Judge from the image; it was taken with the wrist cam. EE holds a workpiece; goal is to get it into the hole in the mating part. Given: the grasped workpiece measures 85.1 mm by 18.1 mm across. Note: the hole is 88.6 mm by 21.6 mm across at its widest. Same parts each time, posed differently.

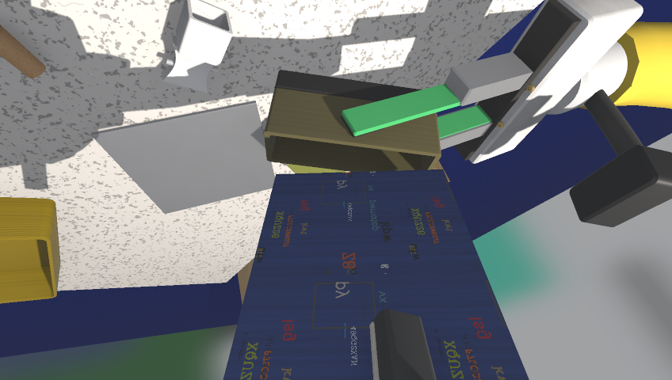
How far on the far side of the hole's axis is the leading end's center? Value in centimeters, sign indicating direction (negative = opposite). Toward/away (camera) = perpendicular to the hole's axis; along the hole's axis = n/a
+0.08
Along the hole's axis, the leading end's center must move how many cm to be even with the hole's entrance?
1.65 cm

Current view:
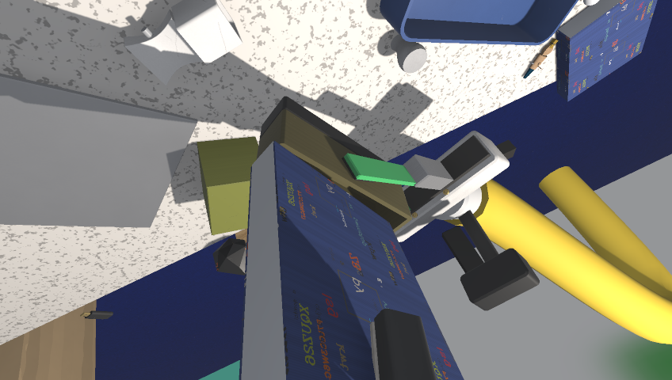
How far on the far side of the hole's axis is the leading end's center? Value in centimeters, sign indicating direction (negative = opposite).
-0.56
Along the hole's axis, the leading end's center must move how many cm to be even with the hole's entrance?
0.27 cm

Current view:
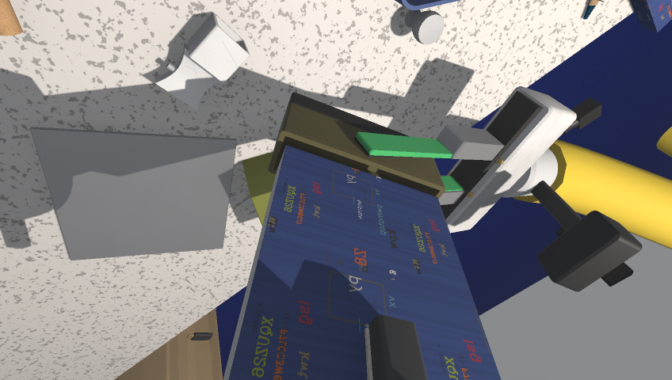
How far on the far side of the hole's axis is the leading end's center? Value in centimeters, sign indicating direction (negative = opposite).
0.00
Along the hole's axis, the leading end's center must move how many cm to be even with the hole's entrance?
0.37 cm

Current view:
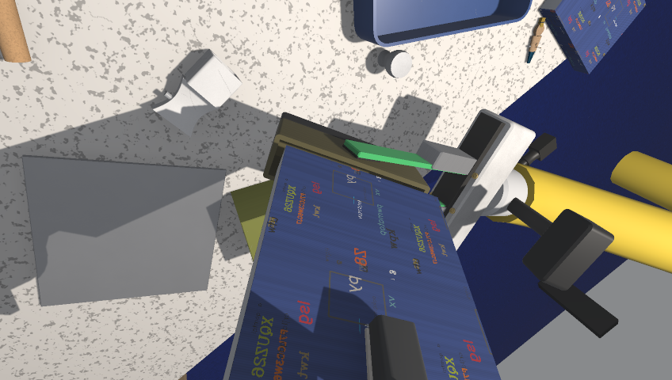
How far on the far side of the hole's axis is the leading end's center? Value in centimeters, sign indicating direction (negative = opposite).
-0.42
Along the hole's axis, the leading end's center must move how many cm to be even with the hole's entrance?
1.34 cm

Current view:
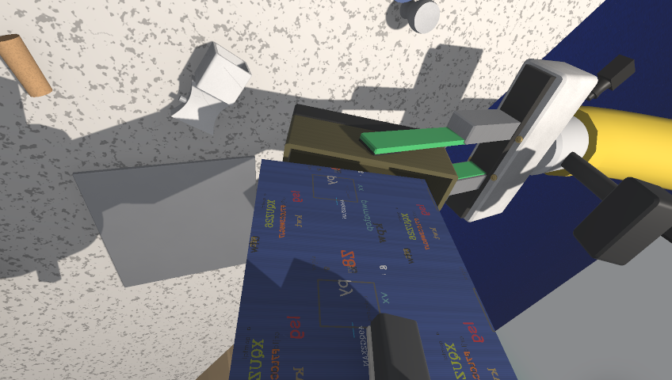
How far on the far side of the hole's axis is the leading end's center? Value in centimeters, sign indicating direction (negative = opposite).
-0.40
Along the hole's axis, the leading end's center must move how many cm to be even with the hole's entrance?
0.58 cm

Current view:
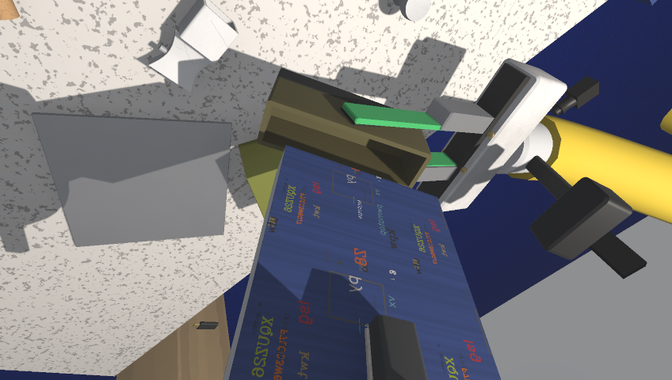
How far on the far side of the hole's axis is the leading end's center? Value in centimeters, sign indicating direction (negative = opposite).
+1.13
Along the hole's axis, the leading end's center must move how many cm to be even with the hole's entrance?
1.71 cm

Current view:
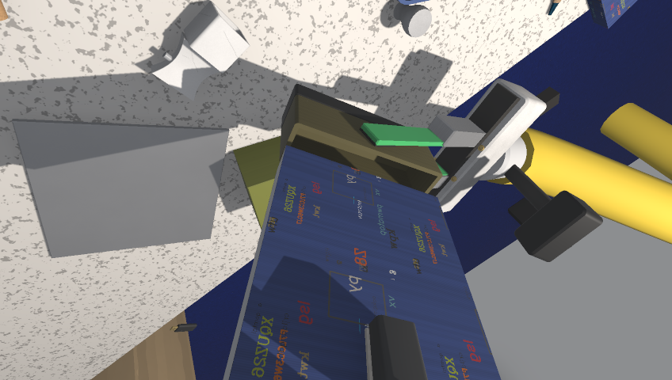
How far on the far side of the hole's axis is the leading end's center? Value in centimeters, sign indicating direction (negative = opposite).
-0.39
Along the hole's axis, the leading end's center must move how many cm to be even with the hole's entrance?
1.64 cm

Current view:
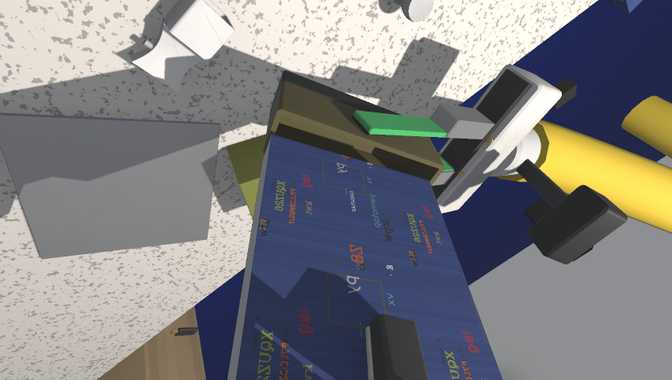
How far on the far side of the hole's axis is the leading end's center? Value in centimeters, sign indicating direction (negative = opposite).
+0.11
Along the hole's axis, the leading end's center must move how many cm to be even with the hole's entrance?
0.60 cm
